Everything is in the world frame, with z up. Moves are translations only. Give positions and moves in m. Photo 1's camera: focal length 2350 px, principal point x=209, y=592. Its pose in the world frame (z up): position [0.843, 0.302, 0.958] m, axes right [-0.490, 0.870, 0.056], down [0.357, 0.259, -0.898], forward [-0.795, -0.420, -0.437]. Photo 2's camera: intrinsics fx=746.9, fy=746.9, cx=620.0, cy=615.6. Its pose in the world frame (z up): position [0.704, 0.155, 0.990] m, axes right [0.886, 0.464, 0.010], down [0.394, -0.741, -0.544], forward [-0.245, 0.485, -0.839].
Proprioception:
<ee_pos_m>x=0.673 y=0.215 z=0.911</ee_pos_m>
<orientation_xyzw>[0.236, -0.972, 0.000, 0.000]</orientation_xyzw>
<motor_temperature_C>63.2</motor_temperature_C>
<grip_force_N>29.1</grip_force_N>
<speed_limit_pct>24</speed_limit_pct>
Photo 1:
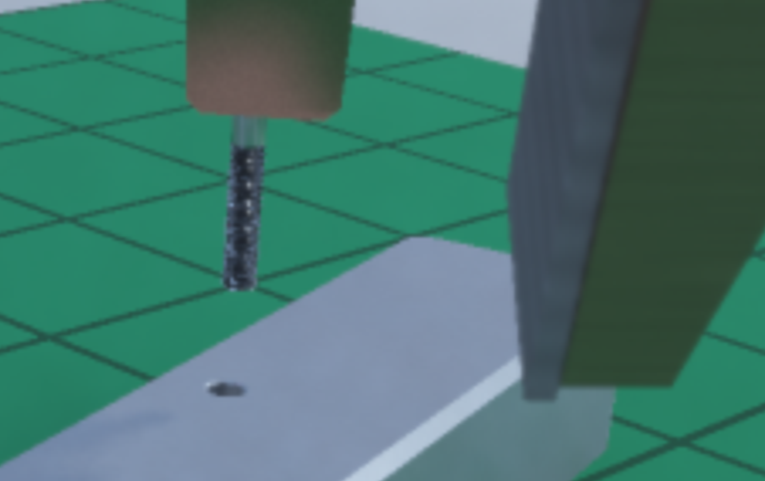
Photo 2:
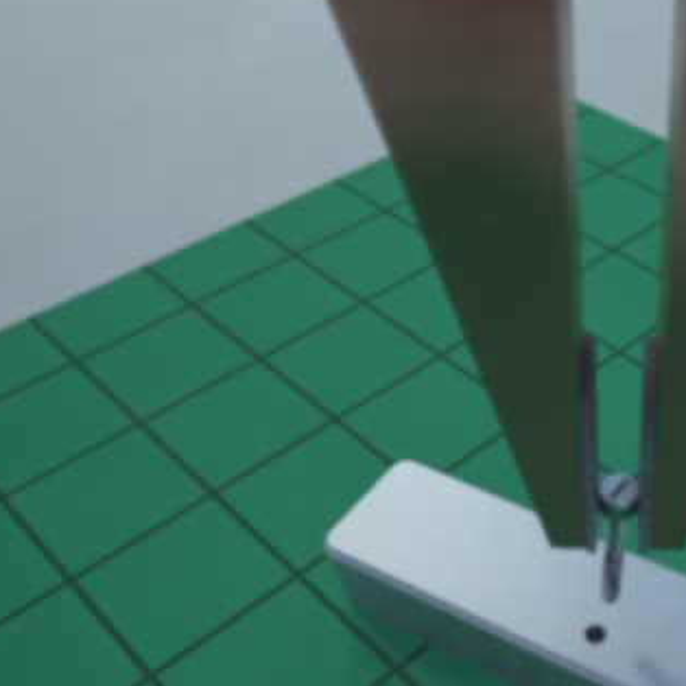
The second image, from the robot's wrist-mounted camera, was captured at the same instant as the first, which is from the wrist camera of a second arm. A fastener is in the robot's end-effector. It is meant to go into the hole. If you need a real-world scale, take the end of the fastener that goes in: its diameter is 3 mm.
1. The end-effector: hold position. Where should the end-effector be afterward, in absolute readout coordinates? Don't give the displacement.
x=0.673 y=0.215 z=0.911

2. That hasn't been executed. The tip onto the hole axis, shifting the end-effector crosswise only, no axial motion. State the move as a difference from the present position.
x=-0.002 y=-0.002 z=0.000
